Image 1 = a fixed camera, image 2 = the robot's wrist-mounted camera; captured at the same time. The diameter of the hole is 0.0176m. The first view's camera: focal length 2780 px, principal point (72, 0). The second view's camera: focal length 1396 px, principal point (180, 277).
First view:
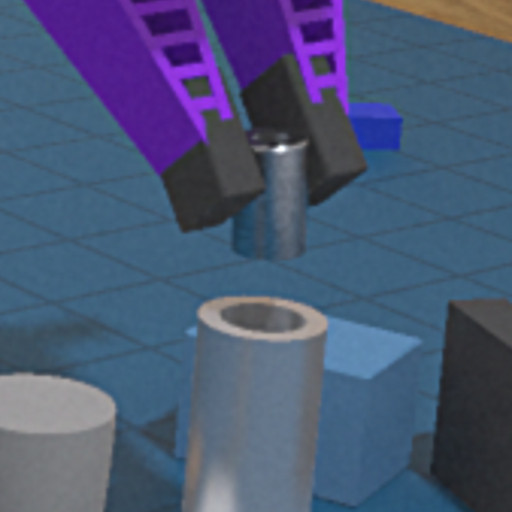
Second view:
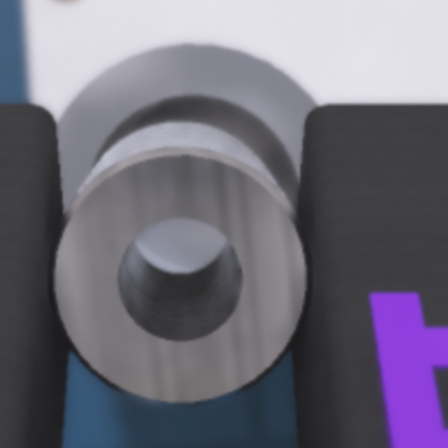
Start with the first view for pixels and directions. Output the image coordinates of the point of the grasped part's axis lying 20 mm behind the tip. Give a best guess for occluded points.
(270, 152)
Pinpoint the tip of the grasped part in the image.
(268, 248)
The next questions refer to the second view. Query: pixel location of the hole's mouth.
(192, 203)
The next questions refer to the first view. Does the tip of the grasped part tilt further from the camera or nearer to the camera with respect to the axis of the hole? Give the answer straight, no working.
Further
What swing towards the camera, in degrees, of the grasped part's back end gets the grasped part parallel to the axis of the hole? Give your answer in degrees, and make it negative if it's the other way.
-2
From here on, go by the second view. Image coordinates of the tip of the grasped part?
(180, 225)
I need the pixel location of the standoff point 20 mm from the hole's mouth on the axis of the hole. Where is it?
(175, 232)
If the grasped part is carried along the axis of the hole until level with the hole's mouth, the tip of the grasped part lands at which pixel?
(192, 205)
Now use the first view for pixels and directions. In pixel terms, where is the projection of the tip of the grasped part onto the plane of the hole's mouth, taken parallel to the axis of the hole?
(262, 317)
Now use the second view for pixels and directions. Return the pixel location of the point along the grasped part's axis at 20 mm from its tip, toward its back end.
(180, 271)
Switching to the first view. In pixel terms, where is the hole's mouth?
(263, 317)
